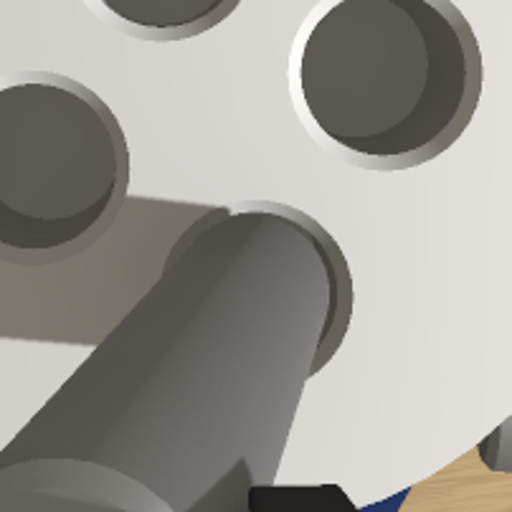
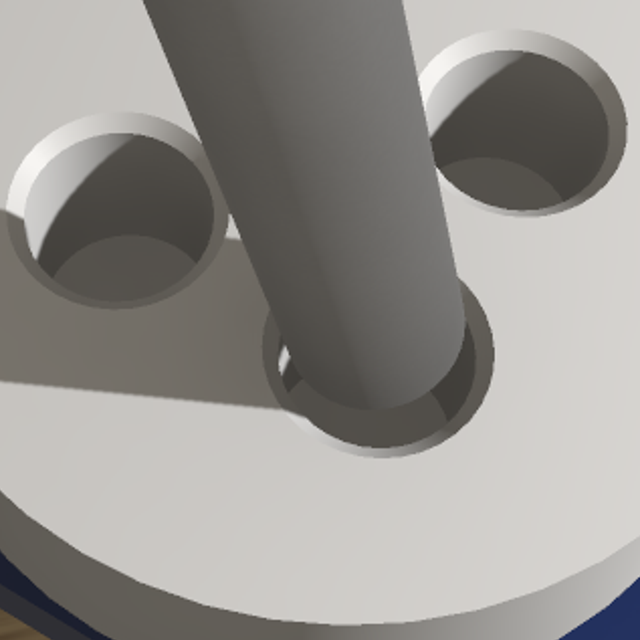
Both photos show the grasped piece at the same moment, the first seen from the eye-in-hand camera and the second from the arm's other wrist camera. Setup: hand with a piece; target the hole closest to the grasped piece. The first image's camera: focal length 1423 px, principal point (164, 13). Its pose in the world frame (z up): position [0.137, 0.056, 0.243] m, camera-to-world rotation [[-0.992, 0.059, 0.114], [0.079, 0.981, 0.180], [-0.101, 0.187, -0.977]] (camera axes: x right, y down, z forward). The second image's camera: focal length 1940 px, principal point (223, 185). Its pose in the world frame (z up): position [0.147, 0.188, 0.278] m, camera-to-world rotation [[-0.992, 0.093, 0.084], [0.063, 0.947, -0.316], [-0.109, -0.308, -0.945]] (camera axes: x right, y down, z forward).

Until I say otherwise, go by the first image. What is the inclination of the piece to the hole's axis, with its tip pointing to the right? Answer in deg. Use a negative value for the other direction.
11
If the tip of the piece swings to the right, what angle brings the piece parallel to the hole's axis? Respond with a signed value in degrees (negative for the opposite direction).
-11
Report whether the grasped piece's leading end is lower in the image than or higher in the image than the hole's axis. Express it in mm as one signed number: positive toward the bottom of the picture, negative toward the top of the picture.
-1.5
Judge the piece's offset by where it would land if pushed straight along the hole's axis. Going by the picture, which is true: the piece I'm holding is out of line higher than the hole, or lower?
higher
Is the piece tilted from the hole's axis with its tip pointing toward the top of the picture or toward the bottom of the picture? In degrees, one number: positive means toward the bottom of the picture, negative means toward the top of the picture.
-1
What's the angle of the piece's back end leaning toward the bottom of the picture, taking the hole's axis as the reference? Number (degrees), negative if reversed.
1
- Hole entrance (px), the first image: (256, 297)
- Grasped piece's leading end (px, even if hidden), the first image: (254, 288)
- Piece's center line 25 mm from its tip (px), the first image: (230, 330)
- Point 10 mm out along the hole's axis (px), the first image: (261, 311)
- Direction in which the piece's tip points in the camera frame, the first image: [0.18, -0.02, 0.98]
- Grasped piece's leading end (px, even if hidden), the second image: (376, 330)
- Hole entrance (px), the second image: (378, 348)
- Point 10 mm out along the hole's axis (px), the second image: (384, 313)
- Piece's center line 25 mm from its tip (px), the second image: (348, 239)
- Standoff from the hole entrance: 1.9 mm
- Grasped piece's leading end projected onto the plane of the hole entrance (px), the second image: (375, 336)
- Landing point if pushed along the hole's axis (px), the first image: (253, 286)
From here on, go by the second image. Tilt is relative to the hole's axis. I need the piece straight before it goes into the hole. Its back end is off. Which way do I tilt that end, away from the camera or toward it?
Away from the camera.
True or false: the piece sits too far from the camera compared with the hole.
True
